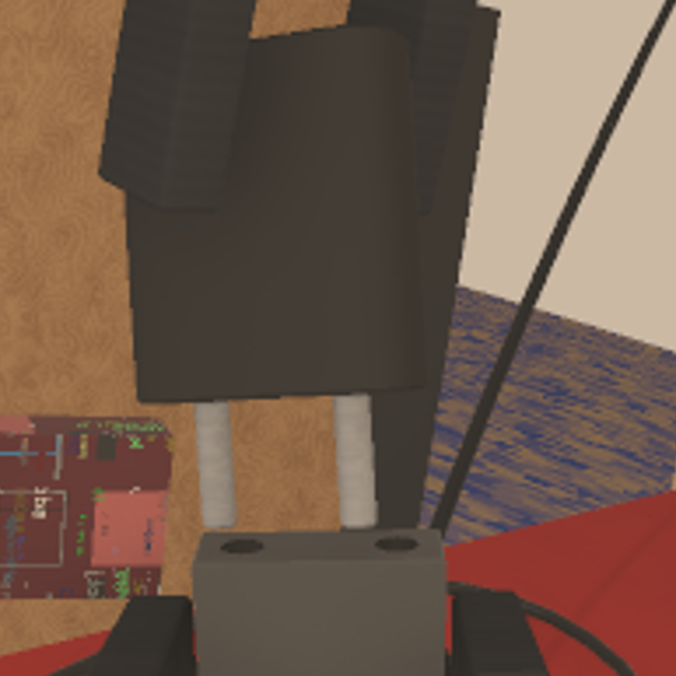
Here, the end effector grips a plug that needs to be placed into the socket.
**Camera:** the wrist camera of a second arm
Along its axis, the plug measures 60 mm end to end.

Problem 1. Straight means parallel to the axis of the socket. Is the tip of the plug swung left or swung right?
It's swung right.
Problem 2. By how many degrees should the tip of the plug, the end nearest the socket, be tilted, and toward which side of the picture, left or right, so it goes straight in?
2.1° to the left
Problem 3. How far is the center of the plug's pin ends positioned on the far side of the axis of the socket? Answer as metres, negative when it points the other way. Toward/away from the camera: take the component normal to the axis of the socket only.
0.003
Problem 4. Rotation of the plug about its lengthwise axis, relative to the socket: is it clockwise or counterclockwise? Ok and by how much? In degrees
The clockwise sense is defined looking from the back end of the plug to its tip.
Clockwise, 20.9 degrees
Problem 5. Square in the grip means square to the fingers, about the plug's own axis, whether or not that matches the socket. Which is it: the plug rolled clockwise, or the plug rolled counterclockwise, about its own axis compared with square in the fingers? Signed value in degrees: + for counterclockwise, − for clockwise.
29.8
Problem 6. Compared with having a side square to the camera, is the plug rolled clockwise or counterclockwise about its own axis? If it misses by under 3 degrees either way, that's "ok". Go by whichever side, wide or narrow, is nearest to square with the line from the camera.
Clockwise
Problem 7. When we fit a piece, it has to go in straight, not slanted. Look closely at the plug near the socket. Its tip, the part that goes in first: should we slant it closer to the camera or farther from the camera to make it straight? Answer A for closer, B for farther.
B
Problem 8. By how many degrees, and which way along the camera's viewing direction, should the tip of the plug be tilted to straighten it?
11.6° away from the camera
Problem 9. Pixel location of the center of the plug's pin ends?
(288, 527)
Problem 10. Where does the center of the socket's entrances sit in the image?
(319, 545)
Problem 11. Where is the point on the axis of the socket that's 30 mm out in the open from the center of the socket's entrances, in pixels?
(313, 303)
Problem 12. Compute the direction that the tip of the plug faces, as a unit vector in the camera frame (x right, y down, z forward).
[0.06, 0.99, 0.14]
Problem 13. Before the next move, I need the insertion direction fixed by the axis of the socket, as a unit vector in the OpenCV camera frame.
[0.01, 0.94, 0.33]
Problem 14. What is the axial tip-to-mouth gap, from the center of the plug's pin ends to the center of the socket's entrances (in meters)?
0.002 m
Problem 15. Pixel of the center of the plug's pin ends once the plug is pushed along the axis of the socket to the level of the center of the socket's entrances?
(288, 539)
